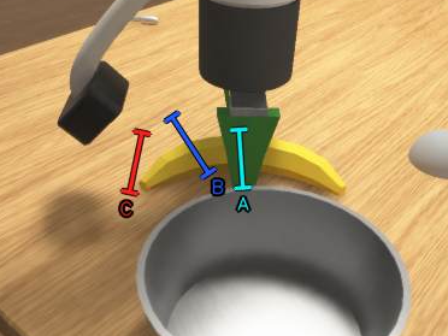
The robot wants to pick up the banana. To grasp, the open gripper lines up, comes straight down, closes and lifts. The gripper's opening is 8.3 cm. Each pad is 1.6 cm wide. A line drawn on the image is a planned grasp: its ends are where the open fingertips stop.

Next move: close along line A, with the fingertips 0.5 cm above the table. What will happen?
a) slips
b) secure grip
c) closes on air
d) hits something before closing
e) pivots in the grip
b
